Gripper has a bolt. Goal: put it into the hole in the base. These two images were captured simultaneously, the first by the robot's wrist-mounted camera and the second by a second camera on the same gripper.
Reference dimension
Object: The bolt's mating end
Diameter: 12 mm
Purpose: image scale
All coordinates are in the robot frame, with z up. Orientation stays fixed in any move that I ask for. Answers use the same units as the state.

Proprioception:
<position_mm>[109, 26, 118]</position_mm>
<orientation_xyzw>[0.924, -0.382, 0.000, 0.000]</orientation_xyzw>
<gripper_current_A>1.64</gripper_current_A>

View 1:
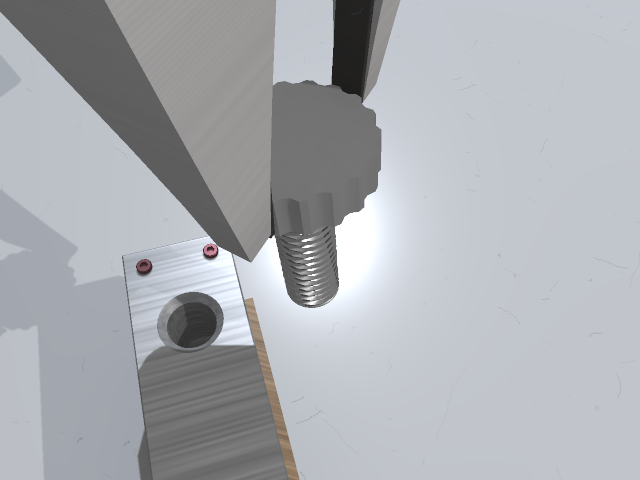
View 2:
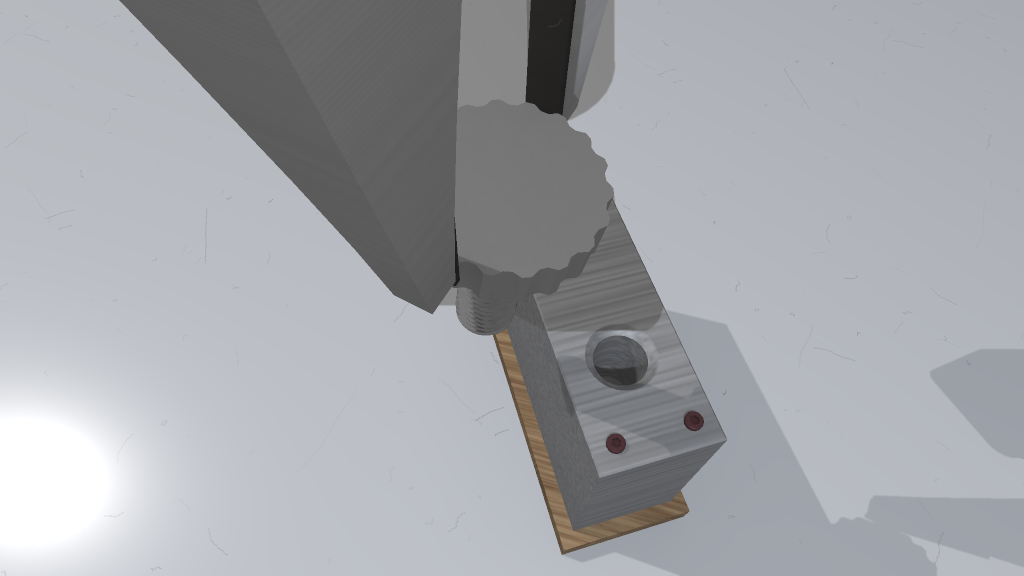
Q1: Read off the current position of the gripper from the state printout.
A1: [109, 26, 118]

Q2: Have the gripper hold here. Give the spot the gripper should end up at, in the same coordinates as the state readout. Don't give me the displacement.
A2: [109, 26, 118]

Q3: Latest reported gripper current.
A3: 1.64 A
